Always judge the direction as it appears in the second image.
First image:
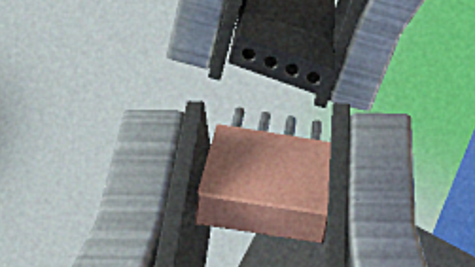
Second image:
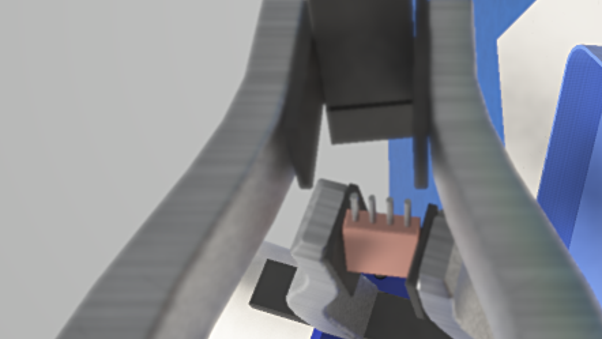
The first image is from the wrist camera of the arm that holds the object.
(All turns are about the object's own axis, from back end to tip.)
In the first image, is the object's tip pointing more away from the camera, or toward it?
away

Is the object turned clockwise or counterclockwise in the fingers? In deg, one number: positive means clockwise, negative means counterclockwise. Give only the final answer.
-10
